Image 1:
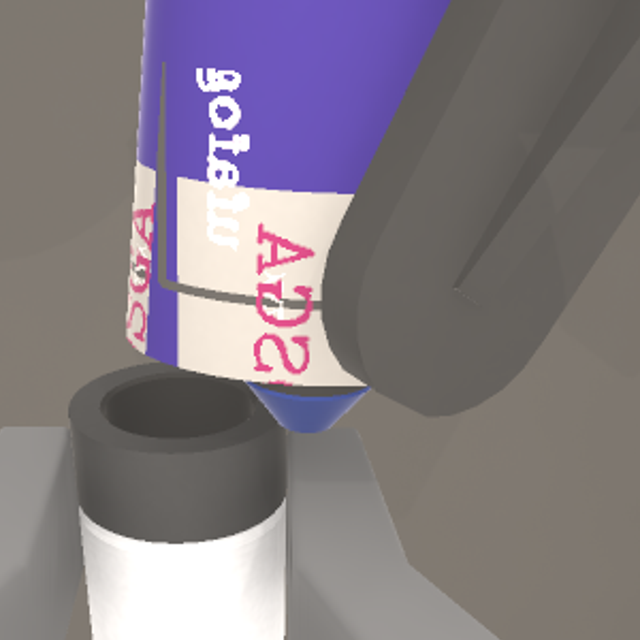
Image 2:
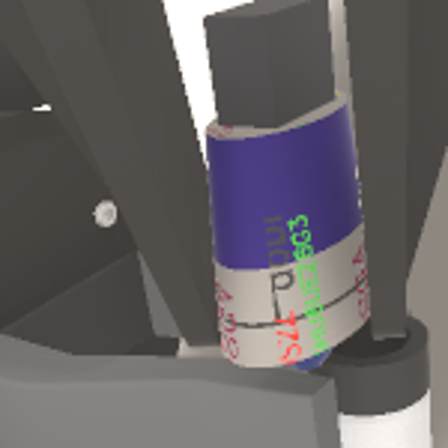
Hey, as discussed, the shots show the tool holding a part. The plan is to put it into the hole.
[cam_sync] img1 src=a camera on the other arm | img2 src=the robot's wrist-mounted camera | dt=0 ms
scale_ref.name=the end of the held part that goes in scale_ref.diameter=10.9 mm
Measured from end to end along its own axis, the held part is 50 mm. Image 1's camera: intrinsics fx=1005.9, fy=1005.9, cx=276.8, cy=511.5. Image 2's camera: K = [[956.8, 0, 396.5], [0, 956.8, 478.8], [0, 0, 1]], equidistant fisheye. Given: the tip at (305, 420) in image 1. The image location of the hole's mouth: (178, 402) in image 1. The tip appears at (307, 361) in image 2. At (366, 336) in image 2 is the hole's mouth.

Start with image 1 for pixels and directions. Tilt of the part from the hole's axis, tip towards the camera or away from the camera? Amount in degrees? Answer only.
1° away

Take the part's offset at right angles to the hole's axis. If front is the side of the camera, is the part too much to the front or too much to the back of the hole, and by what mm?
Too much to the front, 4.0 mm.

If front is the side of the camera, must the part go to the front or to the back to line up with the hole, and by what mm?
To the back, 4.0 mm.

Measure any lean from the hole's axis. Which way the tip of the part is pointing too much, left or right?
It points too much to the left.

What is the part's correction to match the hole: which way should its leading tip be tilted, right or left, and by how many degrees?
Right, 2 degrees
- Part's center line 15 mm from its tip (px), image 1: (316, 236)
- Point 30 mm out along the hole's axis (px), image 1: (160, 5)
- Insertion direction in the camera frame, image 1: [-0.01, 0.86, 0.52]
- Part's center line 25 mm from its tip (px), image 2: (287, 195)
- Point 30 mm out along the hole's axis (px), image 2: (355, 139)
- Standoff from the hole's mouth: 0.2 mm
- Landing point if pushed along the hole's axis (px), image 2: (307, 363)
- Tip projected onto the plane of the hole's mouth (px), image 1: (305, 423)

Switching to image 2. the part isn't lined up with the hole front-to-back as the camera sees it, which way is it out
forward, toward the camera

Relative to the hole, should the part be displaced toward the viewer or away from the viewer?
Away from the viewer
